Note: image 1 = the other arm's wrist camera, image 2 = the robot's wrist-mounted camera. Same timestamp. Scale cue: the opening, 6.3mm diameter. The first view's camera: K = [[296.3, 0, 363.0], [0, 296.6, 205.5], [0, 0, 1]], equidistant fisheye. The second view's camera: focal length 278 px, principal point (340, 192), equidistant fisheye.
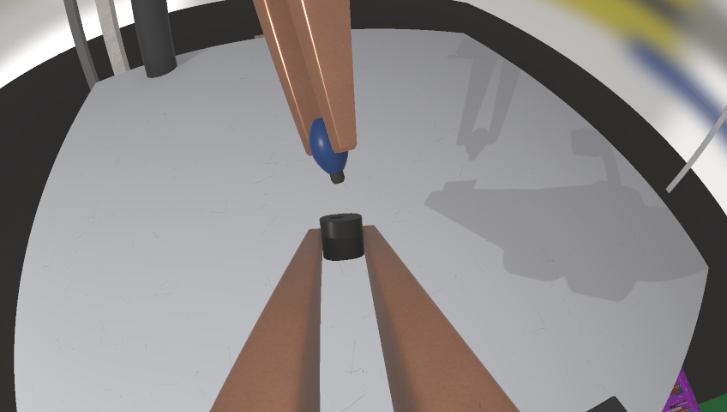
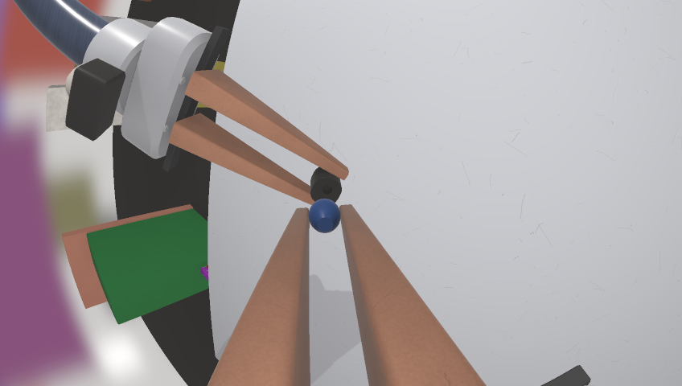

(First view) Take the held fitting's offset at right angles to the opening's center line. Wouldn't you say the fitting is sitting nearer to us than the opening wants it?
Yes
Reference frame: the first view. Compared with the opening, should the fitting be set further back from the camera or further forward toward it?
Further back
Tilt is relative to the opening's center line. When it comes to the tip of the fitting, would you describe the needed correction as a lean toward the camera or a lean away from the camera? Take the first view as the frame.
Toward
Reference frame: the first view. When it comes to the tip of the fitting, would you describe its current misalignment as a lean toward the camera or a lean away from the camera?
Away
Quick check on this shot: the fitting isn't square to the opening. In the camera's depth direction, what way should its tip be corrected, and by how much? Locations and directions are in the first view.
Toward the camera, 7°
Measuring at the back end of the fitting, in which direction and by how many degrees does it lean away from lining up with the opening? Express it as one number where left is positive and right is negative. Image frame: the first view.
+11°
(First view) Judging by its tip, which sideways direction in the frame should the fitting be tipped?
Left
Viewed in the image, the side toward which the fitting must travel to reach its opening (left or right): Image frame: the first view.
Left
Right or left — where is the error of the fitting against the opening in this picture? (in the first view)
Right
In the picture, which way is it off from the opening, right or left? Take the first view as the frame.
right
